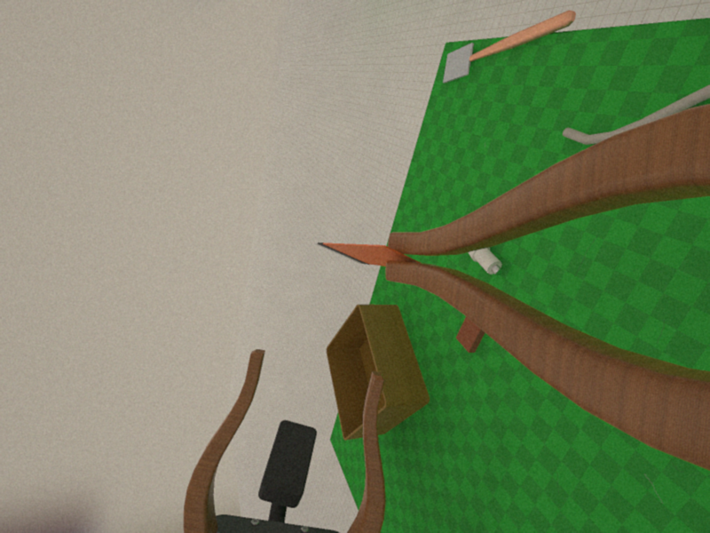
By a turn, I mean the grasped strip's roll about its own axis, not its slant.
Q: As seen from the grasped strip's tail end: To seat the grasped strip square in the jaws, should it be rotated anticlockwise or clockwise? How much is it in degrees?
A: Anticlockwise, 17°
